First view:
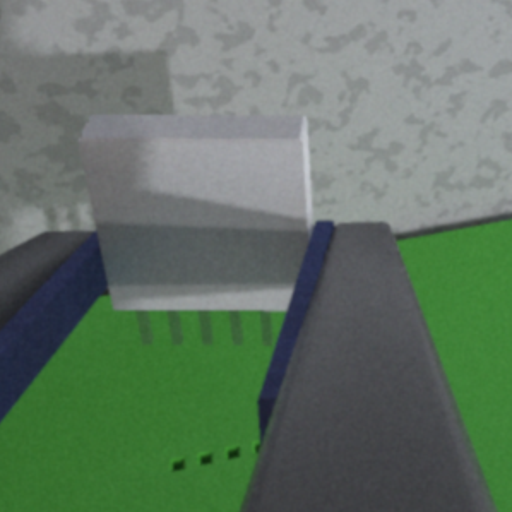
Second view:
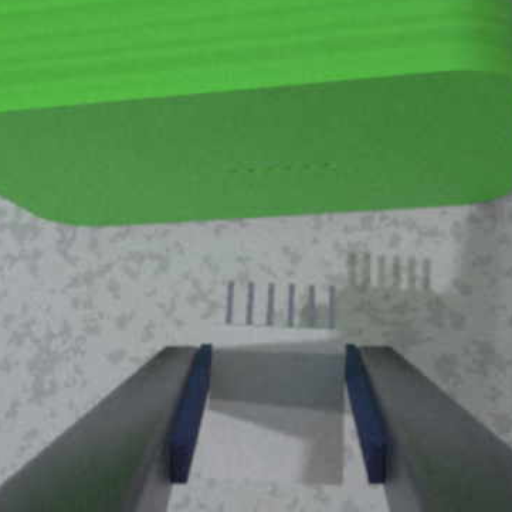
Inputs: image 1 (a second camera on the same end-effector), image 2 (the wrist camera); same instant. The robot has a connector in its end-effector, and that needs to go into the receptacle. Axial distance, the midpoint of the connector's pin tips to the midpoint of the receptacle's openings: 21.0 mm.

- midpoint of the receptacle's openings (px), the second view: [282, 168]

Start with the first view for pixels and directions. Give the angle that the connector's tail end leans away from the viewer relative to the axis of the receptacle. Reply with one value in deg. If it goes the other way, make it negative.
1

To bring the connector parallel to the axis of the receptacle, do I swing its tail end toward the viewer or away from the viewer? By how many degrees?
1° toward
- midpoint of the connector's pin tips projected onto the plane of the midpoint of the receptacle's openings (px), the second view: [281, 168]
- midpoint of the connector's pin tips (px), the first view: [223, 341]

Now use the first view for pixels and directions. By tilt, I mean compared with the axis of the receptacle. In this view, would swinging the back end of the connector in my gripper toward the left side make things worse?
No

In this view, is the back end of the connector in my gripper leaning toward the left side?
No
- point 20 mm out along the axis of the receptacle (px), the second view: [282, 277]
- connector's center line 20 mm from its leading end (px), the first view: [205, 210]
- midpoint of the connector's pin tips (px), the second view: [281, 283]

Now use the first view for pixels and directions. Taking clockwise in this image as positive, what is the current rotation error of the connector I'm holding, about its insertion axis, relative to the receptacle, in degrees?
+13°

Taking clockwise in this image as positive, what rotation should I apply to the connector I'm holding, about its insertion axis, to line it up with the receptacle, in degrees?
-13°
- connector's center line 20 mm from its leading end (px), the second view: [276, 407]
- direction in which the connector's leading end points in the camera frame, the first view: [-0.01, 0.85, 0.53]
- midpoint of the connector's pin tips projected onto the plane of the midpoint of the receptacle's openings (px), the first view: [247, 449]
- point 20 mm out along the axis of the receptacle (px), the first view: [223, 347]
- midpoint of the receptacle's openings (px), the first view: [246, 449]
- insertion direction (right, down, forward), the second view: [0.00, -0.91, 0.42]

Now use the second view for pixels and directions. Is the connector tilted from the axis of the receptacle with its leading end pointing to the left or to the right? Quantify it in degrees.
3° right

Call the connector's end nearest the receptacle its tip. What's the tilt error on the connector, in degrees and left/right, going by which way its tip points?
3° right
